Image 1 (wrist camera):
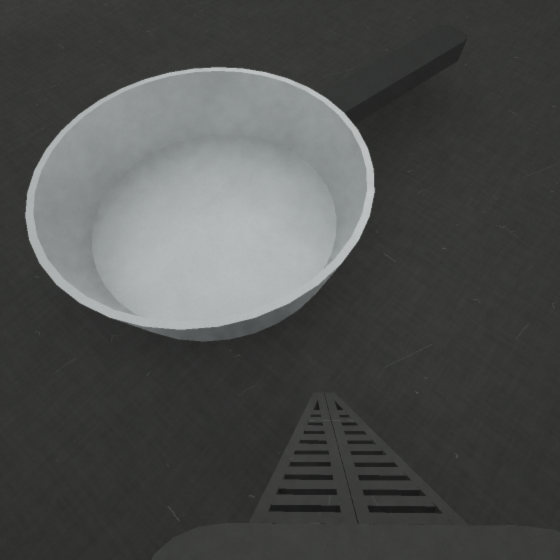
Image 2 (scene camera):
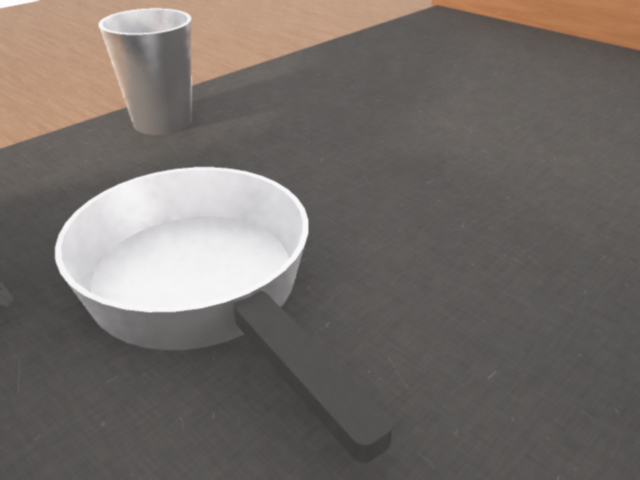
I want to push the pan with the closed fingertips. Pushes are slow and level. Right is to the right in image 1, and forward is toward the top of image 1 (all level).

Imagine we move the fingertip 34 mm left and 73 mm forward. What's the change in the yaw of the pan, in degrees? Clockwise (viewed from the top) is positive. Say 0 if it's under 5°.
0
